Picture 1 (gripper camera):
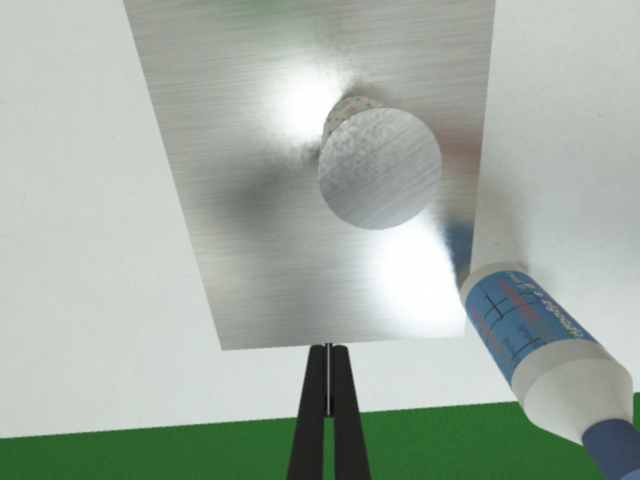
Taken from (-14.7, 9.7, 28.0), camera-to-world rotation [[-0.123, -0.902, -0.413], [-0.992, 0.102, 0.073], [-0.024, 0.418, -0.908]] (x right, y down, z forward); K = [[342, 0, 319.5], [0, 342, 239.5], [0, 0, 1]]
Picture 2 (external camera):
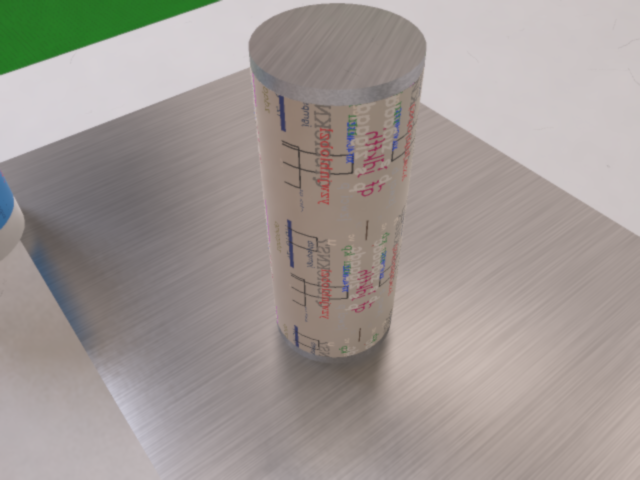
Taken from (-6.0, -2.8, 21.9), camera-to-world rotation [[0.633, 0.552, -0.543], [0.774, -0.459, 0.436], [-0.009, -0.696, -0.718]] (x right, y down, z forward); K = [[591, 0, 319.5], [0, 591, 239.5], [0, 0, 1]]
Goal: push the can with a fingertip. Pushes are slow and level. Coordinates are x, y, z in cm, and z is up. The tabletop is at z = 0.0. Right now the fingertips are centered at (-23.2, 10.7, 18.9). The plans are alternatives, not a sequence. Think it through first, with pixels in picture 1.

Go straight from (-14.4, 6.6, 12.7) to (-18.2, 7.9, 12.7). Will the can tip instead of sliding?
Center of mass: (364, 146)
Path: (405, 63) to (377, 162)
The push is 12.7 cm up, and the edge of the base is 2.6 cm past the center of mass.
Tipping takes table friction over about 0.2, and most tables have more.
Answer: Yes.

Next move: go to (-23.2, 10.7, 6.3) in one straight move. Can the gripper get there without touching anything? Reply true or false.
Path of the gripper's tip: (328, 353) to (328, 220)
Height above the table: 18.9 cm to 6.3 cm
Nothing is in the way.
Answer: true
